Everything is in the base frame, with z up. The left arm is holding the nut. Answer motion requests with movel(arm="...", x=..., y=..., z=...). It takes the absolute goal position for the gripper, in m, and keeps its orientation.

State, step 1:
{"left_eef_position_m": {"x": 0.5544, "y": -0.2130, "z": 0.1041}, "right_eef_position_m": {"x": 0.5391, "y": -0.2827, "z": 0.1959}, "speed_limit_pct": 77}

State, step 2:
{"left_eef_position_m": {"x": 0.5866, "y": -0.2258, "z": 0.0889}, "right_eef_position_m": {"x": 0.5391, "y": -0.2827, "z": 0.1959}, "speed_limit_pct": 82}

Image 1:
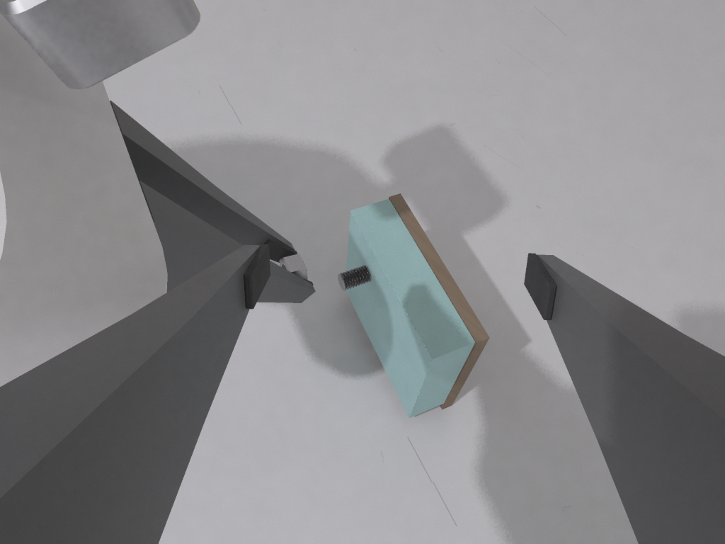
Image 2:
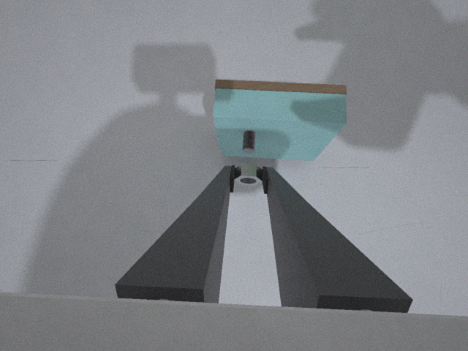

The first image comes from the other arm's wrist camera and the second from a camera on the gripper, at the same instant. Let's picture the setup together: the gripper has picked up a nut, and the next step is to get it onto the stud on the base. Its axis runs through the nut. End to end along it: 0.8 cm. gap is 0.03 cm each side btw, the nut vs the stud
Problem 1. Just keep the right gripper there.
movel(arm="right", x=0.5391, y=-0.2827, z=0.1959)
